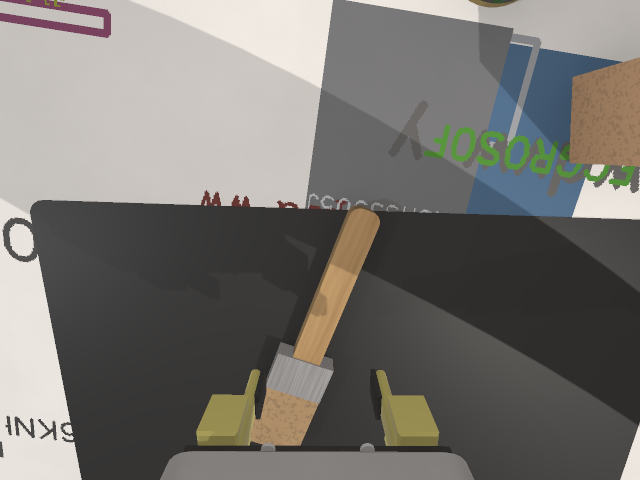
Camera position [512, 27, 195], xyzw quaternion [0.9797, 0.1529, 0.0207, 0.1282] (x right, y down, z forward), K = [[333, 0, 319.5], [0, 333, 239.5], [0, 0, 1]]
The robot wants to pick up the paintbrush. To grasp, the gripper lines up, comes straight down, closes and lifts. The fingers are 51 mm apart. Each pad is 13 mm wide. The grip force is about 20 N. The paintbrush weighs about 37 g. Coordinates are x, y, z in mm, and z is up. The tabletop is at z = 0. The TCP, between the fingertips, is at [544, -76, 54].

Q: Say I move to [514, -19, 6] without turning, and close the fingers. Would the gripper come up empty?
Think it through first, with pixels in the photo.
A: Open fingertips: [254, 230] and [341, 231]
Their height above the table: 6 mm
Way in: a finger hits the paintbrush at [343, 244].
Answer: Yes

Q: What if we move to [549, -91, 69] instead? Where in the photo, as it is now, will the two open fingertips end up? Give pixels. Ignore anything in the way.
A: [261, 429] and [372, 429]

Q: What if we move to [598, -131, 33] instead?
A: [333, 453] and [417, 453]

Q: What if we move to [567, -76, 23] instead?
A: [312, 354] and [398, 355]

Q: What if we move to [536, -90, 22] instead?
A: [254, 359] and [340, 359]

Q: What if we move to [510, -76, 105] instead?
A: [145, 452] and [297, 453]

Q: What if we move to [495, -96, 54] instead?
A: [159, 386] and [262, 386]

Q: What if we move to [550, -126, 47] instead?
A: [254, 447] and [347, 447]
